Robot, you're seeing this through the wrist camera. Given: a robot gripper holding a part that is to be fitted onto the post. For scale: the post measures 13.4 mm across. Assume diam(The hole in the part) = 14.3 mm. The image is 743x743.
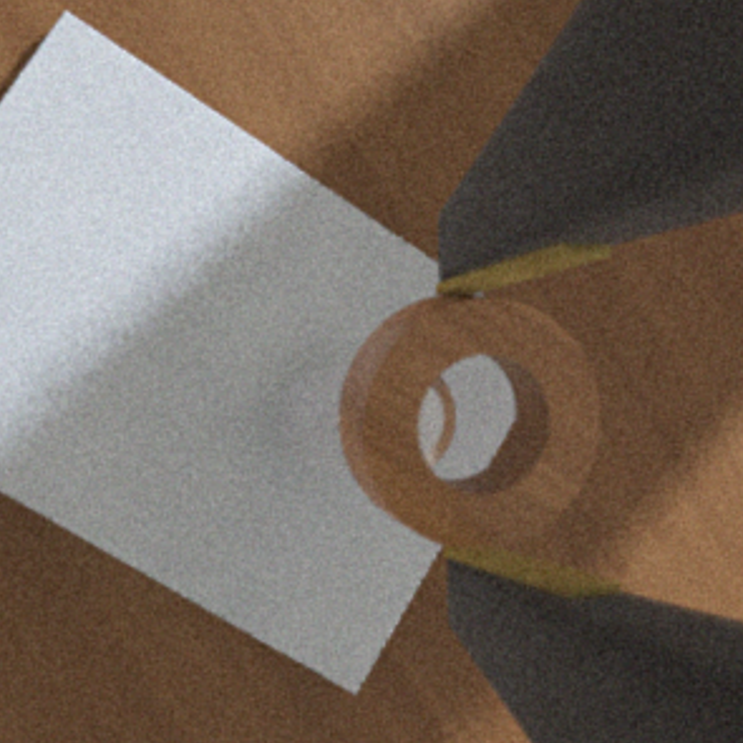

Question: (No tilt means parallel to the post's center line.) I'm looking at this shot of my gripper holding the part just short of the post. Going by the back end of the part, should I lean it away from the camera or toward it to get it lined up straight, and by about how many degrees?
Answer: Toward the camera, 3°
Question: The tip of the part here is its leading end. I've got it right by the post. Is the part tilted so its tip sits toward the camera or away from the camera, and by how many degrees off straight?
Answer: Tip toward the camera, 3°
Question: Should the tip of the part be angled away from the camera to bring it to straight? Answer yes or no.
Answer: yes
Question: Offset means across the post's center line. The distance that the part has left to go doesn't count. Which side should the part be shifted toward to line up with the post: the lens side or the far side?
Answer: the lens side
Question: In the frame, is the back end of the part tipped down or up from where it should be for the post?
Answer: down
